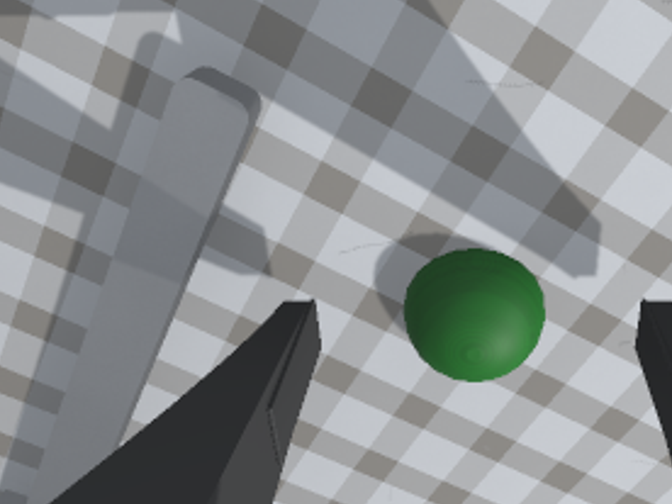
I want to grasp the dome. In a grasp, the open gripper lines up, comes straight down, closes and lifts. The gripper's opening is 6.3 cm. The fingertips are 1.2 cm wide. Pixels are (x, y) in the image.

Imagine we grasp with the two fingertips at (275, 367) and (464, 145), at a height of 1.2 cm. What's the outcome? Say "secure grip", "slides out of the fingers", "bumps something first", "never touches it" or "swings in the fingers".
never touches it
